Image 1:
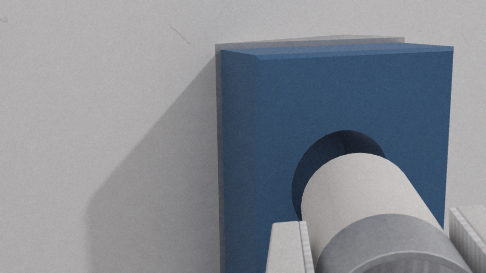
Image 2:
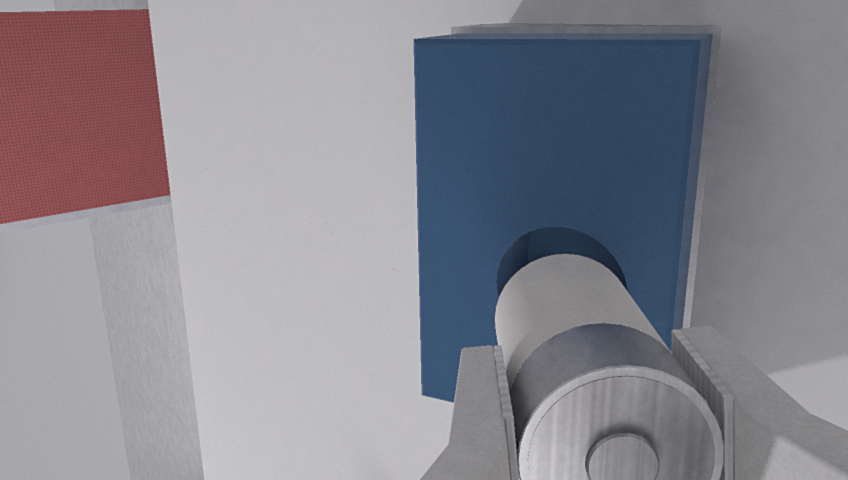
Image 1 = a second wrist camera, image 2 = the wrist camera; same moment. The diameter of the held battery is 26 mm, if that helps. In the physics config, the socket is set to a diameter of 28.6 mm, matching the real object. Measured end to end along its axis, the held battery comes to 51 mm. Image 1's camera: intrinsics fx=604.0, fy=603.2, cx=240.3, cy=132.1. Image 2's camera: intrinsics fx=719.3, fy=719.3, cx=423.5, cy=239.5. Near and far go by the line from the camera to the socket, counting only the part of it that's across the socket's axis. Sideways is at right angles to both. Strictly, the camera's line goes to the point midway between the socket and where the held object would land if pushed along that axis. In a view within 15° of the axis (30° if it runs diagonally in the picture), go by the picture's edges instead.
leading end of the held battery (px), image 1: (357, 206)
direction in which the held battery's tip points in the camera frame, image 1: [0.04, -0.26, 0.97]
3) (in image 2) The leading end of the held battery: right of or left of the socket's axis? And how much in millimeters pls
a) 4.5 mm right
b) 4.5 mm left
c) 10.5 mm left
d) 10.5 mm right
a
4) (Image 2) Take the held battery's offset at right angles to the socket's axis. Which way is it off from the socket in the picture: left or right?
Right
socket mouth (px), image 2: (559, 291)
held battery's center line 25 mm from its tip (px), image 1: (376, 255)
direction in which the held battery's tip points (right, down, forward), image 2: [0.04, -0.26, 0.97]
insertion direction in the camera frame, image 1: [-0.36, -0.18, 0.91]
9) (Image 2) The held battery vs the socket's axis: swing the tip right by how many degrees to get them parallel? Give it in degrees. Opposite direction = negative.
23
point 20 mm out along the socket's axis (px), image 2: (531, 328)
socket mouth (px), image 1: (341, 184)
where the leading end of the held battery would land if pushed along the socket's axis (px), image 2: (580, 291)
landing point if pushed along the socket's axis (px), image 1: (326, 189)
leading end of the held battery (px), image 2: (562, 318)
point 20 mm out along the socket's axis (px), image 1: (387, 207)
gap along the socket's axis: 14.6 mm
